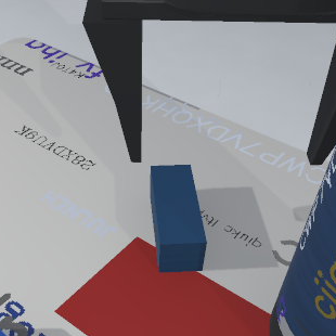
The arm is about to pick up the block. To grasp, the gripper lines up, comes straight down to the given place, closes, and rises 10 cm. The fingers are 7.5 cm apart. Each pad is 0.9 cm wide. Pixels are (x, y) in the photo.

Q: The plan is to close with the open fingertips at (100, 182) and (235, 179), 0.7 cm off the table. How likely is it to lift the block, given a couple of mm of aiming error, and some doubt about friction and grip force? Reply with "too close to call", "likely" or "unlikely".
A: too close to call
